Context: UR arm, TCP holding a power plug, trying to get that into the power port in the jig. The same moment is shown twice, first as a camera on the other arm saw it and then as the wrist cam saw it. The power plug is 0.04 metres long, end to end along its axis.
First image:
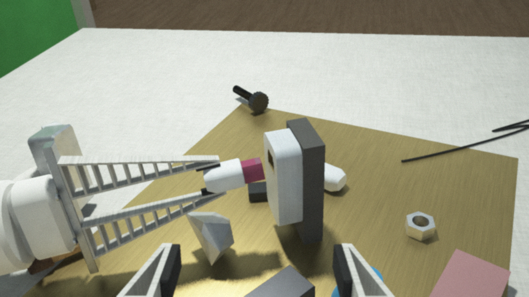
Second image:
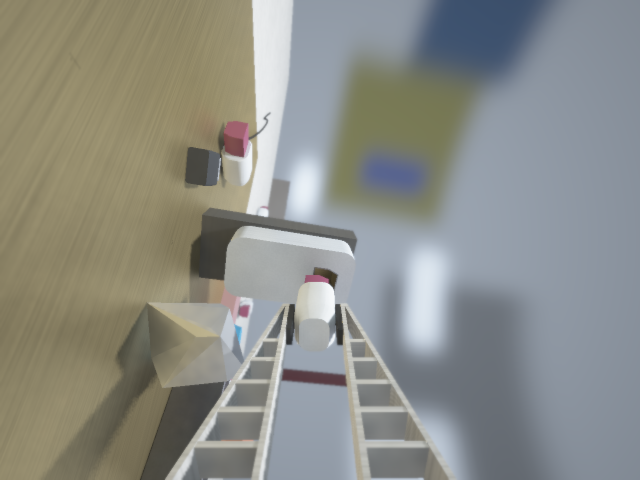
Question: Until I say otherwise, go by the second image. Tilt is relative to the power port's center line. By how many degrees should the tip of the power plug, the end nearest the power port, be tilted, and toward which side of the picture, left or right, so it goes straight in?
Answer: 4° to the left
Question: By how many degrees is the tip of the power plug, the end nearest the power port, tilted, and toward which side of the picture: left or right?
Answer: 4° to the right
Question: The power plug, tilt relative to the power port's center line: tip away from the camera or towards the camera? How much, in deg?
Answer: away, 4 deg
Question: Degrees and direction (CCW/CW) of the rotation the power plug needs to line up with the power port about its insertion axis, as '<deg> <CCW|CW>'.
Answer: 11 CW
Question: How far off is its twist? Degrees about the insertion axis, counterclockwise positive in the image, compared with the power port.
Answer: +11
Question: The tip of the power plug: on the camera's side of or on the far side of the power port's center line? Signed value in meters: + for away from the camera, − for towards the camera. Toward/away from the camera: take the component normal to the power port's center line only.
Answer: -0.0009
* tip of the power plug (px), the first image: [262, 167]
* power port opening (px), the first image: [270, 160]
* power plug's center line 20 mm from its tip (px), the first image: [233, 174]
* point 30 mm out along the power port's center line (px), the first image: [228, 168]
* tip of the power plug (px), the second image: [317, 288]
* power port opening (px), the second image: [324, 282]
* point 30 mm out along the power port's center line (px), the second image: [329, 315]
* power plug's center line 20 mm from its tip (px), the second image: [315, 308]
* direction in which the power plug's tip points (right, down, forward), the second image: [0.02, -0.30, 0.95]
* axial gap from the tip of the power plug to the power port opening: 0.0066 m
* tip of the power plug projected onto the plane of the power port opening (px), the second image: [316, 281]
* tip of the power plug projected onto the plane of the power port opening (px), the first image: [271, 165]
